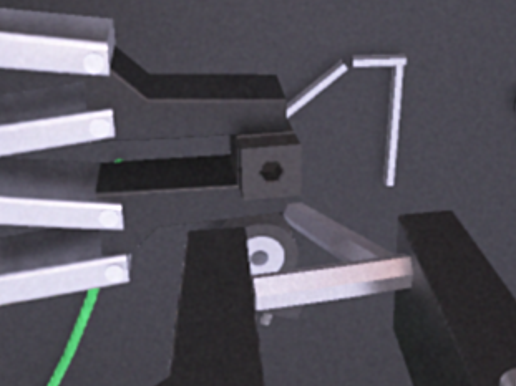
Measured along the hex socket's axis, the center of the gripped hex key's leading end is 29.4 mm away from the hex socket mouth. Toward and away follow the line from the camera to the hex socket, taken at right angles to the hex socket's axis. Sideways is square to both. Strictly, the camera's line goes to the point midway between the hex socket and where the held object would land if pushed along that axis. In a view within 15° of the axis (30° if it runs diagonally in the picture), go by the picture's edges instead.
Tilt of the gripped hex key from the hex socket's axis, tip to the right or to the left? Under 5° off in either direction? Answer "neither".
Left
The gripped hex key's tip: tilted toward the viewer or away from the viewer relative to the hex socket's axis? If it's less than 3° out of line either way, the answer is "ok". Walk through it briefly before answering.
Tip at (294, 213)
50 mm back along its center line: (384, 268)
If it were straight, that would be at (361, 370)
The difference has a component of 74.3 px toward the viewer
At about 5.75 px/mm, that's 74.3 / 5.75 = 12.9 mm
Its back end leans asin(12.9 / 50) = 15° that way, so its tip points away from the viewer
=> Away
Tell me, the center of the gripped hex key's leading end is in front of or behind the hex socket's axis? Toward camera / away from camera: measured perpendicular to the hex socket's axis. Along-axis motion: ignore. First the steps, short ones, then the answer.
Tip at (294, 213), hex socket at (271, 172)
Gap along the axis ≈ 29.4 mm
Pushed straight in, it lands at (269, 154)
Its miss has a component of 17.3 px toward the viewer
Scale that way ≈ 4.08 px/mm
Offset = 17.3 / 4.08 = 4.2 mm
=> In front
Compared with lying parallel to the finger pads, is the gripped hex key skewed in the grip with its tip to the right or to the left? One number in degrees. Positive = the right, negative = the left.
-8
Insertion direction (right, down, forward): [-0.10, -0.31, 0.95]
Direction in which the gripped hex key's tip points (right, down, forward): [-0.15, -0.01, 0.99]
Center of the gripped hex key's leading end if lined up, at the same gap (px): (296, 233)
